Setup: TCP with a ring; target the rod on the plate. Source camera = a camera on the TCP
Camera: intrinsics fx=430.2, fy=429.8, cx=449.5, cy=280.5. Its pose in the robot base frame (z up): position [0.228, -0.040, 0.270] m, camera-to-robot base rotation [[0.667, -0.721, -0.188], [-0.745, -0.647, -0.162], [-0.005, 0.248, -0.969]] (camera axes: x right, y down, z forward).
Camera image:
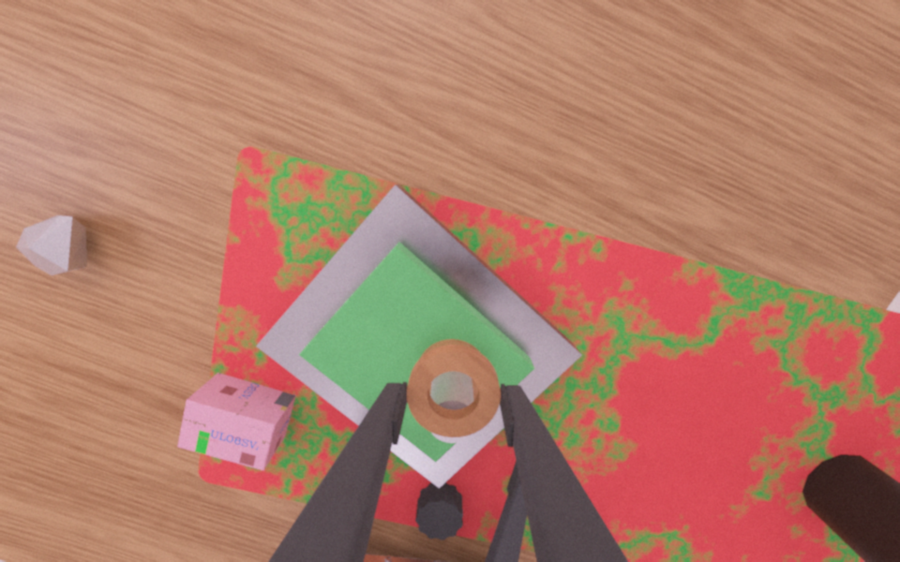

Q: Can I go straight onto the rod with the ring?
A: Not yet. Shift the ring 1 mm left and 19 mm to the far side. Then push it straight on.

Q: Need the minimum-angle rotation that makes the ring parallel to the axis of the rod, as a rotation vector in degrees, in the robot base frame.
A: [2, -1, 0]

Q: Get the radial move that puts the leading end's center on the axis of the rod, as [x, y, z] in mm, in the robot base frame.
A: [-14.8, -12.2, 0.0]

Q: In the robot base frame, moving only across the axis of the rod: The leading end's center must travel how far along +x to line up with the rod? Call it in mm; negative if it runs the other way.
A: -15

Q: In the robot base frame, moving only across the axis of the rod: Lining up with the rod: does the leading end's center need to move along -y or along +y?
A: -y

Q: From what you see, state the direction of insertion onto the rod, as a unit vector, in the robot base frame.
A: [0.00, 0.00, -1.00]
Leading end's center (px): [453, 386]
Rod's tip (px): [451, 422]
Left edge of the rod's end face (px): [428, 422]
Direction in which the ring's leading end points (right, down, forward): [0.02, -0.22, 0.97]
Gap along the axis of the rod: 1 mm
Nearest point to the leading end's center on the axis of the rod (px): [451, 423]
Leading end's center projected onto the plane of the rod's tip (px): [453, 385]
